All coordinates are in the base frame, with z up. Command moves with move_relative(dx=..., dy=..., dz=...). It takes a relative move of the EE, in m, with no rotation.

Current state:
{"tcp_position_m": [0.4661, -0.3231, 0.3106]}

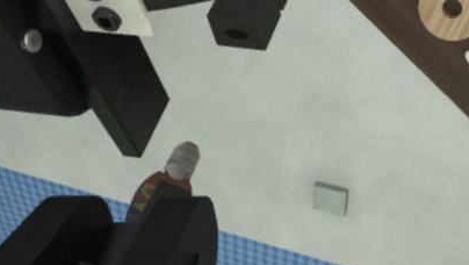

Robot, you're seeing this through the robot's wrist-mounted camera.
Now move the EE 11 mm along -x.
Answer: move_relative(dx=-0.0110, dy=0.0000, dz=0.0000)
